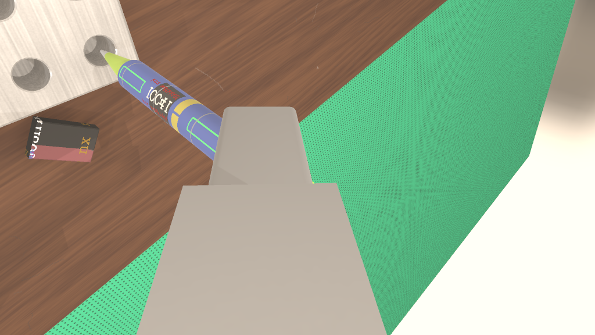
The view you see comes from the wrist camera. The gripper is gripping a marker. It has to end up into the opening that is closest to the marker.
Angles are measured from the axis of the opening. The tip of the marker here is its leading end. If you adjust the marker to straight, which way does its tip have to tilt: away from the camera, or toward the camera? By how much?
Away from the camera, 3 degrees
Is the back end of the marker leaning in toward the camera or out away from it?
away
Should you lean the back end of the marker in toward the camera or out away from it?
toward
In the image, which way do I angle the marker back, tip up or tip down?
Tip down
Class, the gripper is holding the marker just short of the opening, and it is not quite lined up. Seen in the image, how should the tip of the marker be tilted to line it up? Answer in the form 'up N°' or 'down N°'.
down 3°
